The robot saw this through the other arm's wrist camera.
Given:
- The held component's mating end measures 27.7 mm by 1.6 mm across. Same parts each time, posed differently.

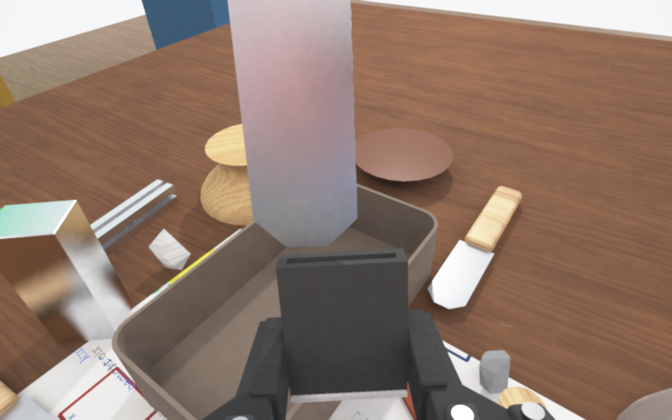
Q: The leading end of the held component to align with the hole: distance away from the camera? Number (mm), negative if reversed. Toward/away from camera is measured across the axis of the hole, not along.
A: -3.7

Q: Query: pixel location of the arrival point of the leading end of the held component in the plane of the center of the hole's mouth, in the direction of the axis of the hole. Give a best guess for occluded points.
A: (308, 254)

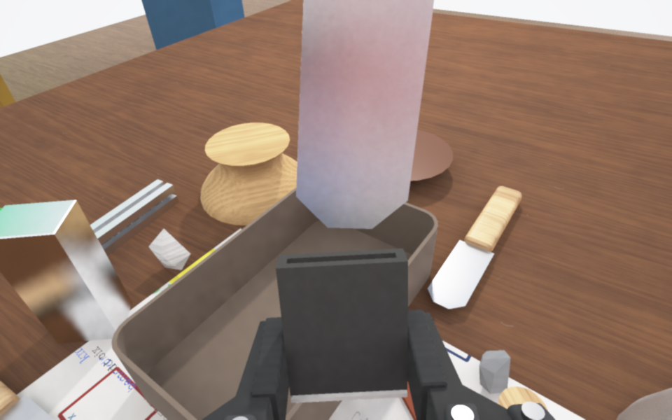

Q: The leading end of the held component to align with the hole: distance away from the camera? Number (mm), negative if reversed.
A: +2.2

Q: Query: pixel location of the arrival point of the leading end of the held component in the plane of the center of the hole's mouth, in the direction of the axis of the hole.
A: (351, 261)

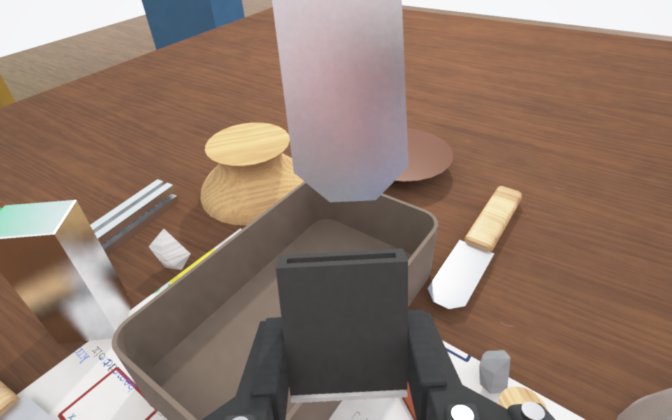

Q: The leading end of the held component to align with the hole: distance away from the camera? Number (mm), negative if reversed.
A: +2.4

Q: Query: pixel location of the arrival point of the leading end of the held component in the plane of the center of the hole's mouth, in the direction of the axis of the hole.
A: (355, 261)

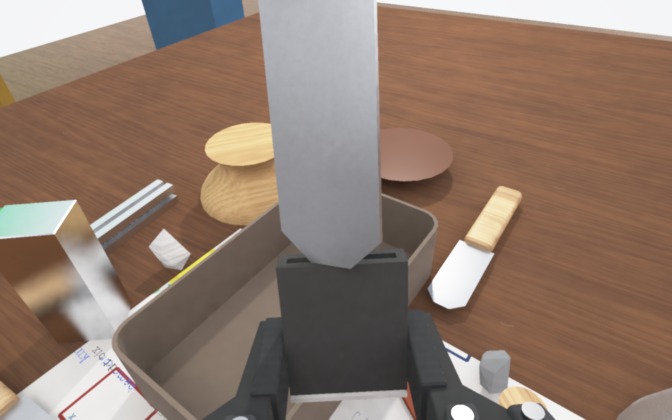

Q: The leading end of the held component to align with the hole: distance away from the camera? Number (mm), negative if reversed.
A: +4.2

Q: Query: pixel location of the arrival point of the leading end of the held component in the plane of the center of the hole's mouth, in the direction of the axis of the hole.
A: (331, 266)

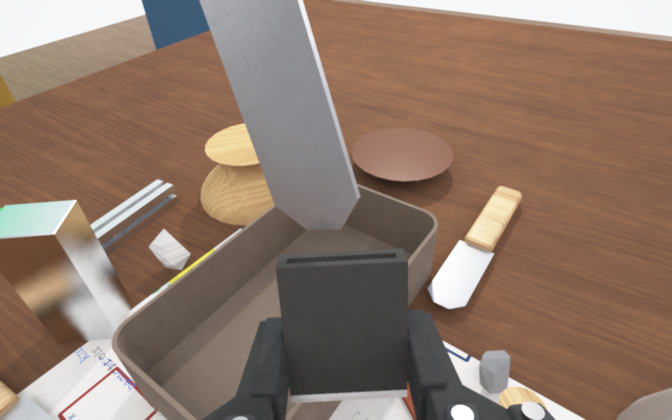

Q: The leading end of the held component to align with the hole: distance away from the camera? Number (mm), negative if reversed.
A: -2.1

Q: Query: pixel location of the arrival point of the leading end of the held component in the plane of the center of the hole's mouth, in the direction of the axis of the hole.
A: (325, 255)
